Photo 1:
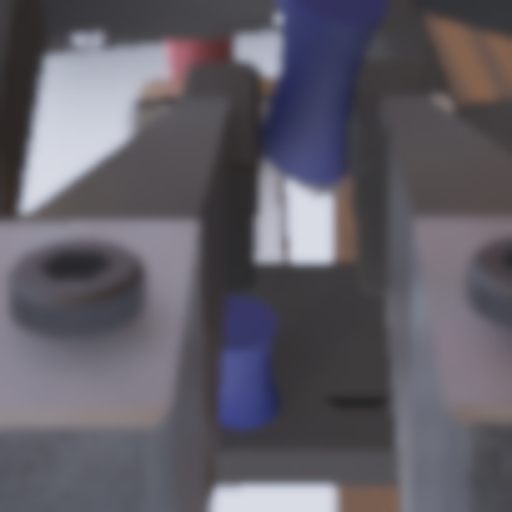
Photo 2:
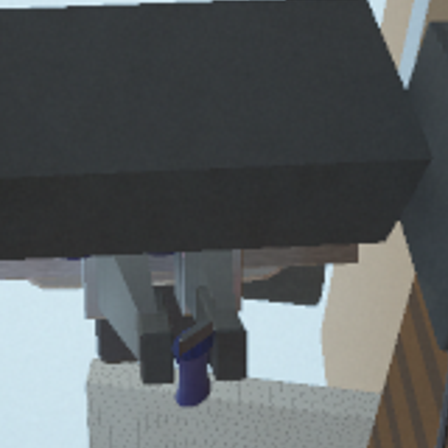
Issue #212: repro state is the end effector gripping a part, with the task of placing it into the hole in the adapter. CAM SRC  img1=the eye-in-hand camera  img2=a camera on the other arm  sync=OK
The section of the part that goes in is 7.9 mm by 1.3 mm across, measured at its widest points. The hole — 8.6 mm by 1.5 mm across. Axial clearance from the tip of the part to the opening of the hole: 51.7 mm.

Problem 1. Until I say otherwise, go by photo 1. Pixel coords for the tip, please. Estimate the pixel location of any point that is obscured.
(298, 180)
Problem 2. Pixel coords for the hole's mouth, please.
(358, 402)
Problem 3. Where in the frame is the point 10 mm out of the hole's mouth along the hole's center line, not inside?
(360, 376)
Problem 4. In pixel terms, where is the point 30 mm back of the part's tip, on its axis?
(328, 9)
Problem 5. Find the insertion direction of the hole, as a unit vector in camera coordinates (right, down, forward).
[-0.01, 0.53, 0.85]
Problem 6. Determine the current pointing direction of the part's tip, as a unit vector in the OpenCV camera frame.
[-0.09, 0.53, 0.85]
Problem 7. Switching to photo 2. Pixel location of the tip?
(193, 329)
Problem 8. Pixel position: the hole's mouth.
(275, 125)
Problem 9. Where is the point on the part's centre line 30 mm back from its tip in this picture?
(193, 386)
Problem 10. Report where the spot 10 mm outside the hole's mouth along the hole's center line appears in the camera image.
(262, 170)
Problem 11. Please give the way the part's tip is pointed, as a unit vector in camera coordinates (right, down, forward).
[-0.09, -0.62, -0.78]
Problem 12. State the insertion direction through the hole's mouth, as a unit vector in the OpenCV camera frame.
[-0.01, -0.62, -0.78]
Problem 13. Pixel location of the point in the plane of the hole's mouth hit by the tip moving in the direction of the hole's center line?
(229, 158)
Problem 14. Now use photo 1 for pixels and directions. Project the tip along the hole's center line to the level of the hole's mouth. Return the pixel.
(301, 362)
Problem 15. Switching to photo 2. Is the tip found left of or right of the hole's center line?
Left
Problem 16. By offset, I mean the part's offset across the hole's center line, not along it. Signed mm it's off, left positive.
5 mm
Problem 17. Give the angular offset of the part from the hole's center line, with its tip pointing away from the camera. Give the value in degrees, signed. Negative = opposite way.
-1.5
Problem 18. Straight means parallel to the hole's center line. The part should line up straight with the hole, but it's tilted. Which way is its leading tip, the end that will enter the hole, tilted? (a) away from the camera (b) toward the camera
b
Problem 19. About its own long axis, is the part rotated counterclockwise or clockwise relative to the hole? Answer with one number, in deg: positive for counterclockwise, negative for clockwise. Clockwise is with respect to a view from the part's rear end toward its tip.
-30.7
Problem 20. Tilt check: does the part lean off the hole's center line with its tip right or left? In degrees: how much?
Left, 4.5 deg
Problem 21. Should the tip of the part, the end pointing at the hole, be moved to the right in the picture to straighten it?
Yes
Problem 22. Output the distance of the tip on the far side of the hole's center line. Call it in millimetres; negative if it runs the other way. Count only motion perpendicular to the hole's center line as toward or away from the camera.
-7
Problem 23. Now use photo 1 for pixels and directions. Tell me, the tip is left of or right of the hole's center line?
Left
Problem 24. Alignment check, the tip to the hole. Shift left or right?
Right
